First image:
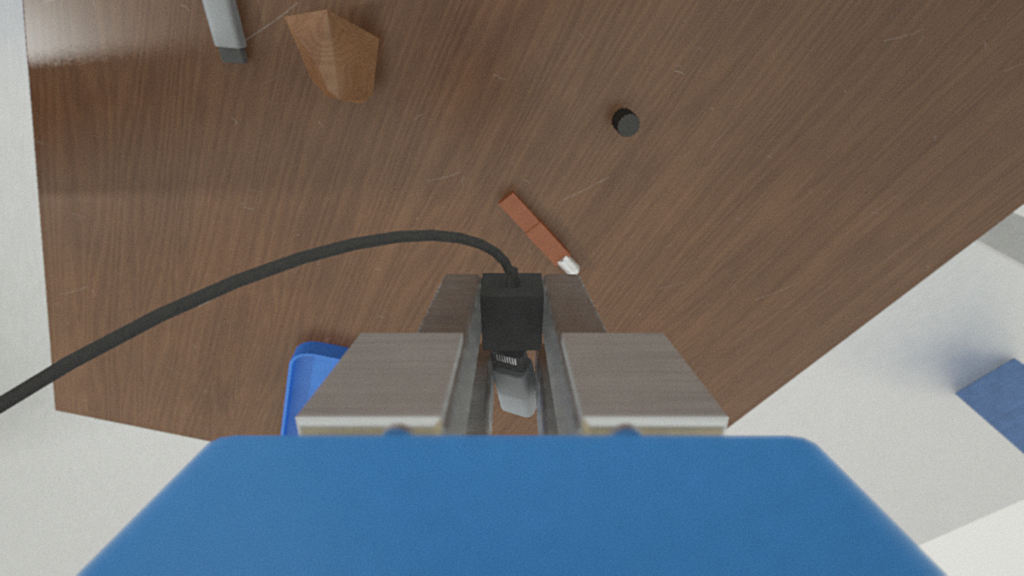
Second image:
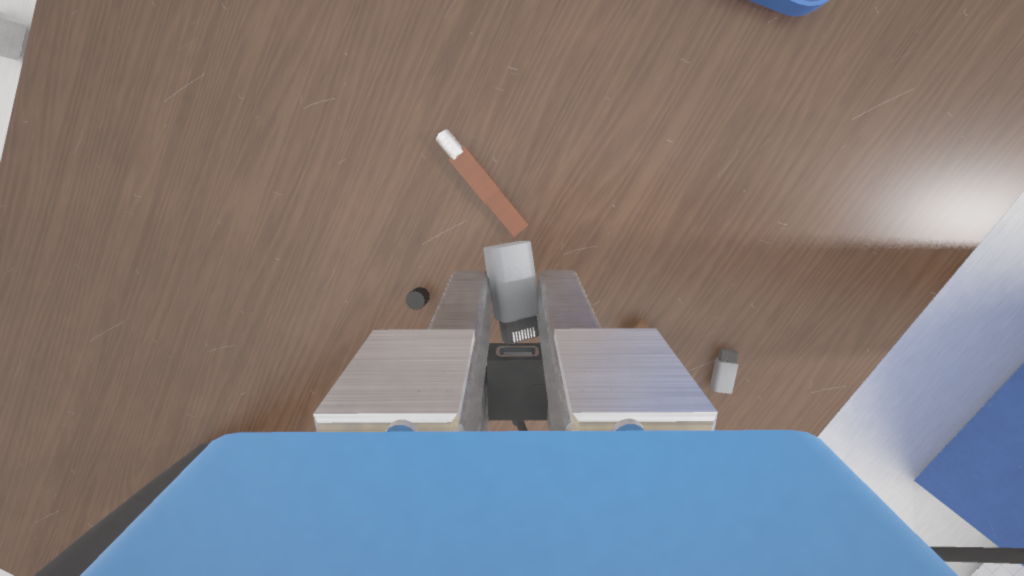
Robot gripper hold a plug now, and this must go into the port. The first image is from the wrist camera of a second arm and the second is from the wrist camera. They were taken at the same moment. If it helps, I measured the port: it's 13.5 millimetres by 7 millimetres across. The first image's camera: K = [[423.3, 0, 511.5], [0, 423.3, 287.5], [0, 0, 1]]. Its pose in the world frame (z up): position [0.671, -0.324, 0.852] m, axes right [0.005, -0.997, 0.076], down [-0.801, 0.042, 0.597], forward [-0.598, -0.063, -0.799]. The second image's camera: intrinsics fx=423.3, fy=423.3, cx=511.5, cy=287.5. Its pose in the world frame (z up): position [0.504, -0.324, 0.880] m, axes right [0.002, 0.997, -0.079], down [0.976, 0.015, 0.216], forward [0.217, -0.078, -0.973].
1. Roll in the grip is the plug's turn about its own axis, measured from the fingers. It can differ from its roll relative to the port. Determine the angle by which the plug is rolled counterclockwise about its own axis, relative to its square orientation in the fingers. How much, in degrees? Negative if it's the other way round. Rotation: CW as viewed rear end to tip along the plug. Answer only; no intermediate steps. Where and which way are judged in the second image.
+25
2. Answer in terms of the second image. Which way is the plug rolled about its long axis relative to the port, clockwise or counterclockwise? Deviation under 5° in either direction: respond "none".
Counterclockwise
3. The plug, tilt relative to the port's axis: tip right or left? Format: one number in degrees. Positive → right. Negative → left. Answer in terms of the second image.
+8
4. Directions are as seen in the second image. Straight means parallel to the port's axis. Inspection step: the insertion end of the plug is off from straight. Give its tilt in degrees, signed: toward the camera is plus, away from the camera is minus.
5°
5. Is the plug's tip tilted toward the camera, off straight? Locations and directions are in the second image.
Yes.
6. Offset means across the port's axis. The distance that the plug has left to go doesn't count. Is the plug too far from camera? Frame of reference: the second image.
No
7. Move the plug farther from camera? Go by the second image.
Yes
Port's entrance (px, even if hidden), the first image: (511,337)
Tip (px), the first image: (508,349)
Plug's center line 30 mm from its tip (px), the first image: (518,397)
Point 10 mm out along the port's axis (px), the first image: (511,356)
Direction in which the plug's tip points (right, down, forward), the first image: [-0.14, -0.78, -0.61]
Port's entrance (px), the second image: (517,351)
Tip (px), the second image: (520,338)
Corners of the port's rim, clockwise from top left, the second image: (499,347), (535,347), (536,355), (498,355)
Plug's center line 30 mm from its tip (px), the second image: (508,256)
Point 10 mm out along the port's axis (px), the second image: (517,325)
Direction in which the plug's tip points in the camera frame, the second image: [0.15, 0.97, 0.19]
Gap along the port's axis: 5.3 mm
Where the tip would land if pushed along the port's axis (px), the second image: (520,352)
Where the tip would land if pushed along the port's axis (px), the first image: (508,338)
